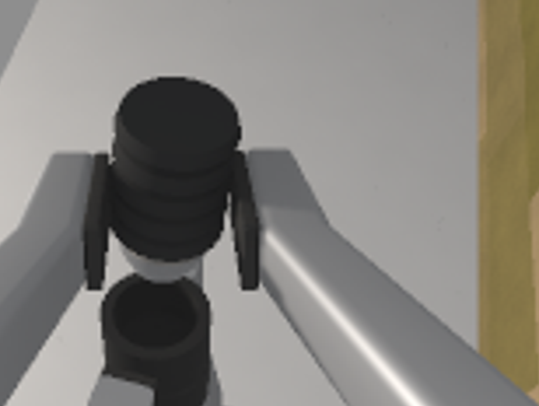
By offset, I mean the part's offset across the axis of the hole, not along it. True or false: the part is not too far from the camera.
False

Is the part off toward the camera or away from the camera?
away from the camera

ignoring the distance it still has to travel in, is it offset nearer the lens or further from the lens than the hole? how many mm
further from the lens, 2.7 mm

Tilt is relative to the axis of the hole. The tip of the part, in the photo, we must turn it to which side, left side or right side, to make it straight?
right

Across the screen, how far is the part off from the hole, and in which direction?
1.3 mm to the right

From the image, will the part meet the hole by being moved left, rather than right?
Yes

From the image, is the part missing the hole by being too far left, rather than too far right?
No
